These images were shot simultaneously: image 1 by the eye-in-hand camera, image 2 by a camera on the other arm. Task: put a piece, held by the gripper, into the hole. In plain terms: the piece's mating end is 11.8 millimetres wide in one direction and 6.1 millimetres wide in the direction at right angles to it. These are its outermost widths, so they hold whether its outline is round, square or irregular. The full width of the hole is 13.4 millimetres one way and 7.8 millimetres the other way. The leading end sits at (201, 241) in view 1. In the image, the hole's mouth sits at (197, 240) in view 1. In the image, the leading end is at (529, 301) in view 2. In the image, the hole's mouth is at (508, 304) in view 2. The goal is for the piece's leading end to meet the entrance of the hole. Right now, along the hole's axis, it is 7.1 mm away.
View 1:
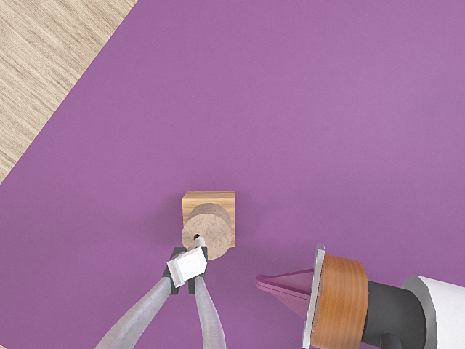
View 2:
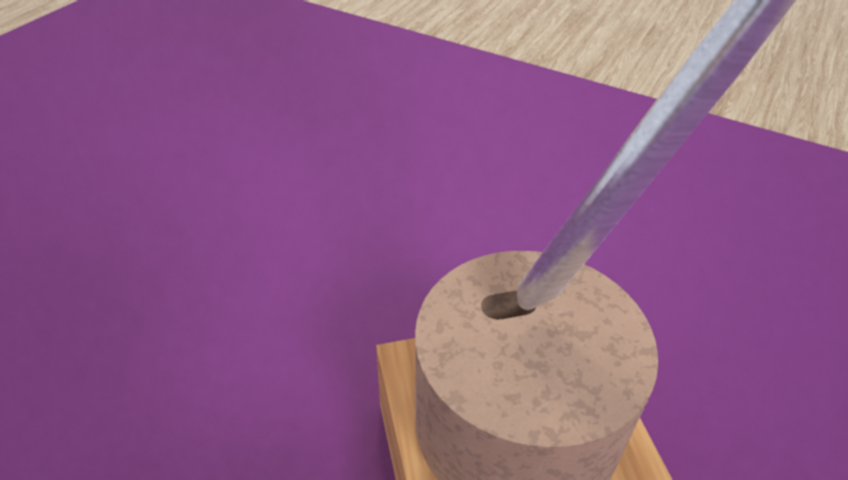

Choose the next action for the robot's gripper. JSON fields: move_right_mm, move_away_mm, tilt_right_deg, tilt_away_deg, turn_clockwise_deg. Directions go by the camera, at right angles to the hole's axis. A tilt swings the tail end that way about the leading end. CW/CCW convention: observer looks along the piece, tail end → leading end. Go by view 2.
{"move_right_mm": -4.4, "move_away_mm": 4.1, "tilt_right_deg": -21, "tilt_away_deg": -8, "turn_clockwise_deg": 22}
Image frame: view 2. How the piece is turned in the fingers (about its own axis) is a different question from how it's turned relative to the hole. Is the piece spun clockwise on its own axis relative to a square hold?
No
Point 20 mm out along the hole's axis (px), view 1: (194, 249)
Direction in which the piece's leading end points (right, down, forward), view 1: [-0.06, 0.19, 0.98]
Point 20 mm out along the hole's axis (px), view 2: (518, 244)
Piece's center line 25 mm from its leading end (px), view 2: (591, 222)
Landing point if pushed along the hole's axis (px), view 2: (525, 321)
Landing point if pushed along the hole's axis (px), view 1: (202, 238)
